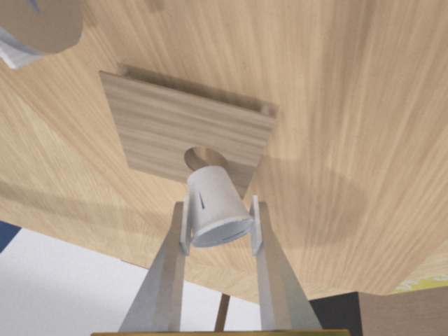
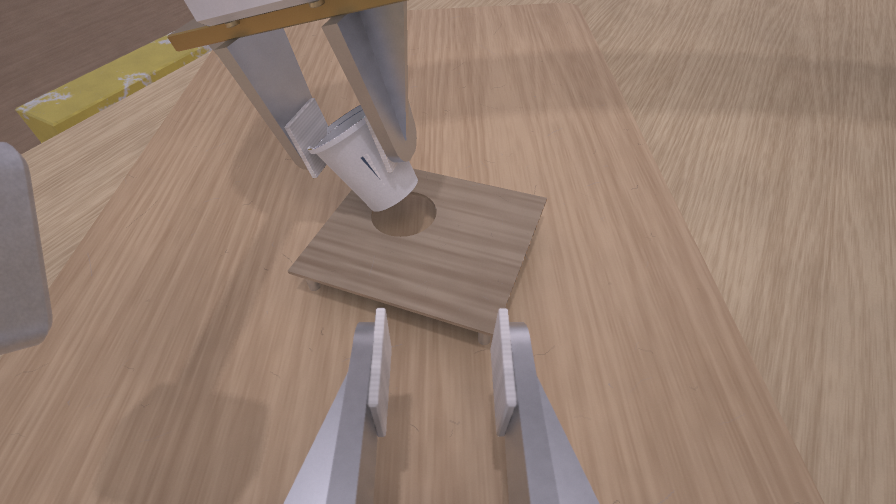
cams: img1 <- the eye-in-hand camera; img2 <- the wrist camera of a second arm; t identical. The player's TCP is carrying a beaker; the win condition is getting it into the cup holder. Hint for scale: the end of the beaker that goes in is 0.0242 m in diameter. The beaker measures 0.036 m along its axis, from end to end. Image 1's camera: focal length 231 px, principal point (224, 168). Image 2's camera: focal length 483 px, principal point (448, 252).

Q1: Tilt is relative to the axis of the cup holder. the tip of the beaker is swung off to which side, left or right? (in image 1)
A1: left
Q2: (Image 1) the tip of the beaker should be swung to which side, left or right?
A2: right
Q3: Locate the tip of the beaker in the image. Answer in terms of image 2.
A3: (394, 193)
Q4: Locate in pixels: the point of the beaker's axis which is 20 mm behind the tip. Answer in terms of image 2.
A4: (367, 156)
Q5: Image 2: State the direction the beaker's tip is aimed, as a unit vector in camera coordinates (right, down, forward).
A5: [0.51, 0.73, 0.46]
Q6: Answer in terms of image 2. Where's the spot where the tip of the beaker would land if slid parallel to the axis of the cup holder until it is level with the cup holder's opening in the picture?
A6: (397, 211)
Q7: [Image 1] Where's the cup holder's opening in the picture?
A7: (206, 163)
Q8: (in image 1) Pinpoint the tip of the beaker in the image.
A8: (206, 177)
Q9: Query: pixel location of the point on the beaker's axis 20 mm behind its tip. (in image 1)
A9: (216, 207)
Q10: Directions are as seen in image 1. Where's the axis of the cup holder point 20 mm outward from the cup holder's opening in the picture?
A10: (196, 188)
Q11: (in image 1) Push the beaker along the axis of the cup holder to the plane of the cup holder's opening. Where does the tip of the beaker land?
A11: (211, 165)
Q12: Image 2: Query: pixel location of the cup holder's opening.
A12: (403, 213)
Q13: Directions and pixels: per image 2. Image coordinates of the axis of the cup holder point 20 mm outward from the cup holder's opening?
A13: (398, 178)
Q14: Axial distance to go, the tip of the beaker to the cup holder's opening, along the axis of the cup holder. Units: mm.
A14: 10.3 mm
